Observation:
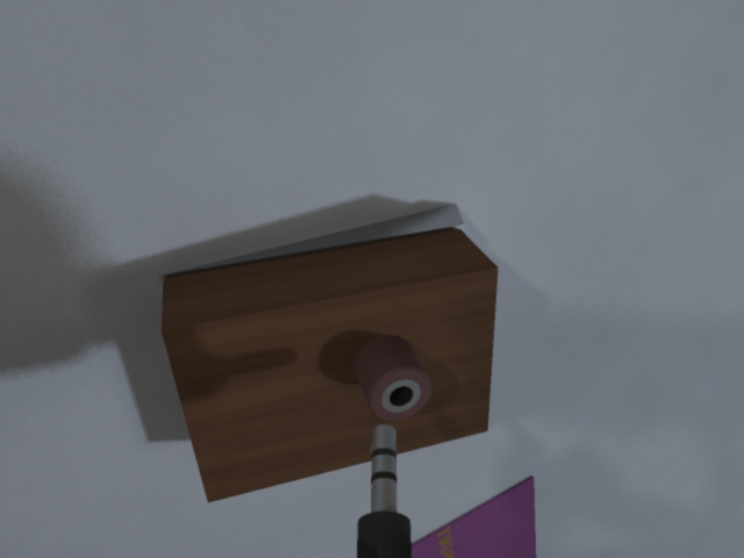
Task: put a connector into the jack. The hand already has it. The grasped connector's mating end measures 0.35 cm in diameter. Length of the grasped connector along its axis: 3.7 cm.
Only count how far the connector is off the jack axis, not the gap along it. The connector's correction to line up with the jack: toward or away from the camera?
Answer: Away
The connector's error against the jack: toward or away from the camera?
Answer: Toward
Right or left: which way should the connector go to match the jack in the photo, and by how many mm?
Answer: Right, 4.4 mm
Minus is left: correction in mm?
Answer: 4.4 mm
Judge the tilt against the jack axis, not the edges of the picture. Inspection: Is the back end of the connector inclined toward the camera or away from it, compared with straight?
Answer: The back end is inclined 9.9° away from the camera.
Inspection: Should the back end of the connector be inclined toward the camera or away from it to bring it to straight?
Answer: The back end should be inclined 9.9° toward the camera.
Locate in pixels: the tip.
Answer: [383, 428]
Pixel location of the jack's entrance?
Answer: [401, 396]
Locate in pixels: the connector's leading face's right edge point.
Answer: [391, 427]
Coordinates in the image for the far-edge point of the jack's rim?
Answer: [404, 404]
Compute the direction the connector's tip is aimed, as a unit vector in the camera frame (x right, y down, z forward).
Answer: [0.00, -0.70, 0.71]
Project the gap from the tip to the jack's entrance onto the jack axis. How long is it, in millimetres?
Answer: 6.6 mm
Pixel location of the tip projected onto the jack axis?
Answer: [415, 424]
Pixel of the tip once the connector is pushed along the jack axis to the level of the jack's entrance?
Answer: [371, 399]
